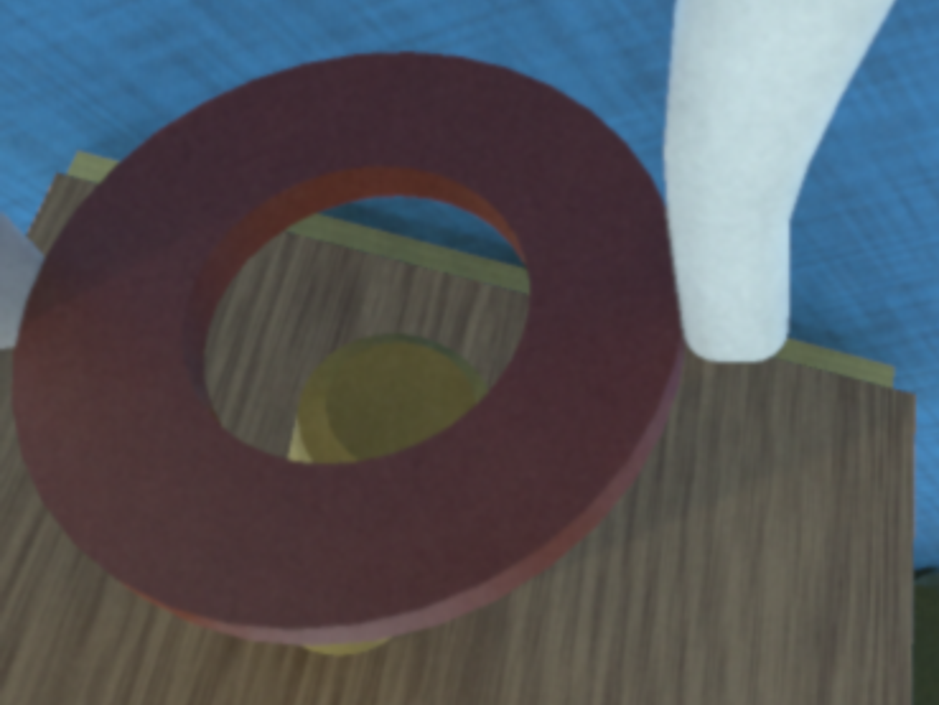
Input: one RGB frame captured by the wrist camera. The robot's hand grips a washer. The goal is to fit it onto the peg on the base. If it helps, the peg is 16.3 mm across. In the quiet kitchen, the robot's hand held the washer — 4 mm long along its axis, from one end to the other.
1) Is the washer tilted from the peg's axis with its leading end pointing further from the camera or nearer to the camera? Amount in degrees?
further, 6°

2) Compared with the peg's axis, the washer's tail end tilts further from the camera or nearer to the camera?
nearer

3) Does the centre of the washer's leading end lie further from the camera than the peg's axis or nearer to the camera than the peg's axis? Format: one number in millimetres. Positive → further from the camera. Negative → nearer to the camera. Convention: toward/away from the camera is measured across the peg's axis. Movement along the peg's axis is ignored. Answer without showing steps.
0.7

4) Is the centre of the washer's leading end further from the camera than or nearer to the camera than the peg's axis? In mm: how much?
further, 0.7 mm

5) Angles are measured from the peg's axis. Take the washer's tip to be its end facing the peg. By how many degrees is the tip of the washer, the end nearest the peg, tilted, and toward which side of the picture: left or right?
21° to the right

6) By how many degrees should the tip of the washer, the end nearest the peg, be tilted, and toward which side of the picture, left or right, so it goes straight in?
21° to the left

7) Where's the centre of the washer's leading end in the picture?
x=373, y=332

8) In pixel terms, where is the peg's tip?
x=403, y=406

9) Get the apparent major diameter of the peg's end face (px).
151 px

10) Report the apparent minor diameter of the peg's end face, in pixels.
129 px

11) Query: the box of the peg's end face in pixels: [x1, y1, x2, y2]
[326, 343, 476, 472]

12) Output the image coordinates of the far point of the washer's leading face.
x=440, y=85

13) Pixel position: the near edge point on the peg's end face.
x=384, y=470

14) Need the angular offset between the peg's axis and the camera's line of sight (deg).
27°

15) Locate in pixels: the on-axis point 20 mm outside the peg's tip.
x=442, y=286

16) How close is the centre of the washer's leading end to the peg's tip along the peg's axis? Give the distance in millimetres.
9.8 mm

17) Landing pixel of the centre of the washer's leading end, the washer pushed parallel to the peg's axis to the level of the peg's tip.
x=358, y=388

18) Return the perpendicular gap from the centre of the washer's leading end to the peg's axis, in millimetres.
3.9 mm
